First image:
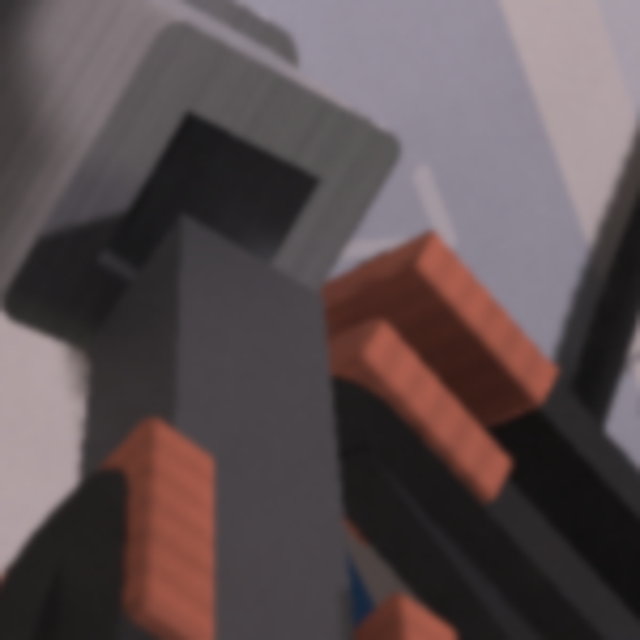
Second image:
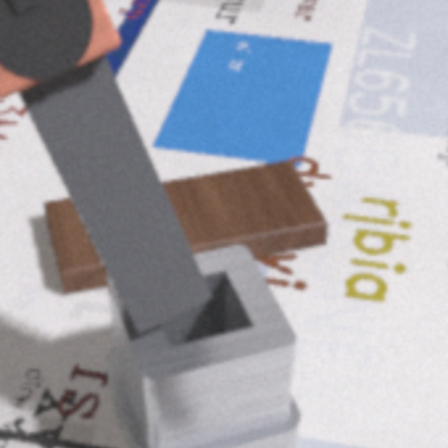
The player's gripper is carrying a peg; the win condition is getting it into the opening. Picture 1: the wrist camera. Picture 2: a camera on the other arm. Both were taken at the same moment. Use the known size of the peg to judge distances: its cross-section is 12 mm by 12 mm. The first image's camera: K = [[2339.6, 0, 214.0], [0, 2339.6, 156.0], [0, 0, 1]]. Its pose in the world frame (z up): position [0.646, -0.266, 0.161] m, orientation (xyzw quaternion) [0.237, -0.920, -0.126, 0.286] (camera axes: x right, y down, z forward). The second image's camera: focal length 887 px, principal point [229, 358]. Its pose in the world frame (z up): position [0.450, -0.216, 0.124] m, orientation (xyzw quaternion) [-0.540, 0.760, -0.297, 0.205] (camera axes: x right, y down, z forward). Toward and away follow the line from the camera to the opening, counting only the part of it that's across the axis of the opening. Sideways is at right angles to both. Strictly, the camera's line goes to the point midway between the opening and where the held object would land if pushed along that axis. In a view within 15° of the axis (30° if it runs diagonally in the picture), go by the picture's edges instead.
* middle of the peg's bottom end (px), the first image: [207, 317]
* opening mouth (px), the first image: [208, 225]
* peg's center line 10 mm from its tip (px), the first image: [206, 385]
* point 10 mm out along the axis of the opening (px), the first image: [275, 281]
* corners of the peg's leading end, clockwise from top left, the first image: [181, 212], [322, 295], [231, 417], [92, 339]
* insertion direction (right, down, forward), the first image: [-0.47, -0.37, 0.81]
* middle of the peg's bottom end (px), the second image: [166, 302]
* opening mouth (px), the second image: [198, 307]
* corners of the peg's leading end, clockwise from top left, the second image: [124, 306], [192, 273], [212, 297], [139, 333]
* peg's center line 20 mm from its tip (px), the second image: [111, 184]
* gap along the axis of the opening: 3.9 mm
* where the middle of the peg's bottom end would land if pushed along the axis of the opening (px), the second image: [168, 320]
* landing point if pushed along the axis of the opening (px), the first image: [182, 294]

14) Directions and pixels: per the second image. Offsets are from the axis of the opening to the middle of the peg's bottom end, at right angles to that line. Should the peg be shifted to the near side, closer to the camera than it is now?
No

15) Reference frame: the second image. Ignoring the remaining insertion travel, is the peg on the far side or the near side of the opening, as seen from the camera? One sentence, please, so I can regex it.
It is on the near side.

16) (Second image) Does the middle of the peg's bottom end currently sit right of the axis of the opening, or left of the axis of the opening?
left

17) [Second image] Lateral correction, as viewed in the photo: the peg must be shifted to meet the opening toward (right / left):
Right

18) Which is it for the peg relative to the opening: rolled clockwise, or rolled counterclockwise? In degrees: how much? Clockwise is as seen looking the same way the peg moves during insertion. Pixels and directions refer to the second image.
2° counterclockwise

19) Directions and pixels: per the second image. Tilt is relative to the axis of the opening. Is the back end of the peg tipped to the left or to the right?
left

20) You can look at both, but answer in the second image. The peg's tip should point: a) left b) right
a

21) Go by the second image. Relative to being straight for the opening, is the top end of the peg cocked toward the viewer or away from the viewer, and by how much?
Away from the viewer, 19°

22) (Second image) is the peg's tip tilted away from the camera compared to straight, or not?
no

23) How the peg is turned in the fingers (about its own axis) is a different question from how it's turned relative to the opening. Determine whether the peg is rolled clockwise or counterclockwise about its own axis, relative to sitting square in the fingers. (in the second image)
counterclockwise

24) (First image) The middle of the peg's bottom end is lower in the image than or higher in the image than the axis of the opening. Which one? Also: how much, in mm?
5.0 mm lower
